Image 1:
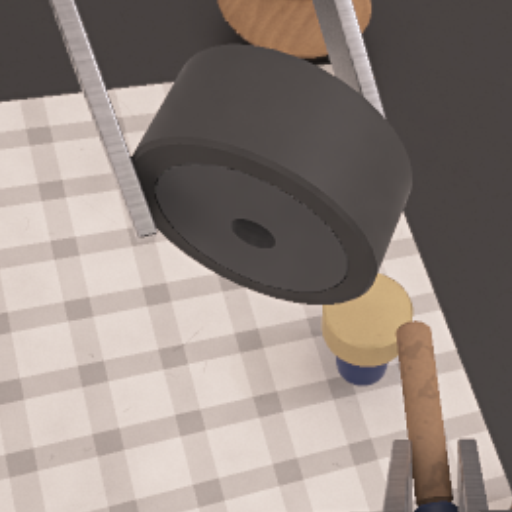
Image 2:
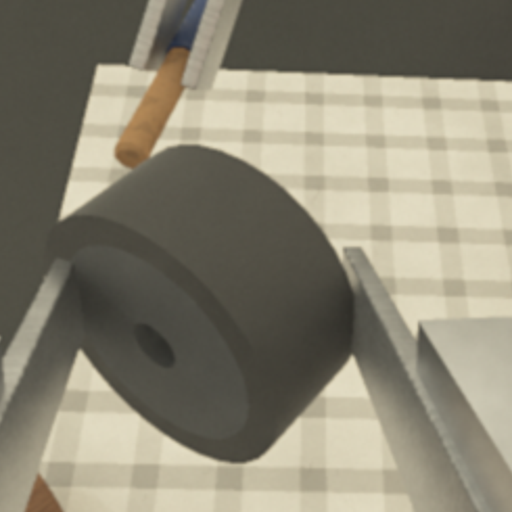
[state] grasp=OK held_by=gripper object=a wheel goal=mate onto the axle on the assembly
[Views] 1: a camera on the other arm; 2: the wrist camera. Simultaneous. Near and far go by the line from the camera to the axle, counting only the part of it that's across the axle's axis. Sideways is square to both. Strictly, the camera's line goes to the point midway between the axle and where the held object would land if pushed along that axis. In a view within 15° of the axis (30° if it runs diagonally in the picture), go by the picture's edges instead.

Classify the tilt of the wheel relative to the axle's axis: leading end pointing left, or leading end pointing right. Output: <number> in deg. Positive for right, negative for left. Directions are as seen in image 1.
-24
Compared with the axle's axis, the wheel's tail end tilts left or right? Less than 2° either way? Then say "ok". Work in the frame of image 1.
right
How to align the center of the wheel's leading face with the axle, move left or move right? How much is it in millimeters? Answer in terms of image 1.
25.9 mm right
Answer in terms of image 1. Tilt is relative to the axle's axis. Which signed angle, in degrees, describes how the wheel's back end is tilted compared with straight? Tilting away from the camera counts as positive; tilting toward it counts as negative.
+2°
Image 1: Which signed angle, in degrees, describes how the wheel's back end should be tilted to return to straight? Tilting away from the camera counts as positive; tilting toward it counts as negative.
-2°
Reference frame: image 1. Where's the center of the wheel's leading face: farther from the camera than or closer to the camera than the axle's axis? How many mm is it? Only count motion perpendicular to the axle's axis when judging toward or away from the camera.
1.3 mm closer
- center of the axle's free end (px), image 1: [412, 326]
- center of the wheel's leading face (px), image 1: [253, 234]
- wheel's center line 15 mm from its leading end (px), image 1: [284, 168]
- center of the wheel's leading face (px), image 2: [244, 265]
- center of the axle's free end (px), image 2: [128, 158]
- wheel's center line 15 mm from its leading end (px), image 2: [181, 322]
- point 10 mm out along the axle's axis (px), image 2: [108, 195]
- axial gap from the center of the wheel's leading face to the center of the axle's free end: 19.4 mm
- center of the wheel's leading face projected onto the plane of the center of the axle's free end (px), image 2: [272, 187]
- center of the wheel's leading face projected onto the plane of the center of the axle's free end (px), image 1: [259, 334]
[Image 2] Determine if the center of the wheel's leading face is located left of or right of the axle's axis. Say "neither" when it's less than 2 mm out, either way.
right
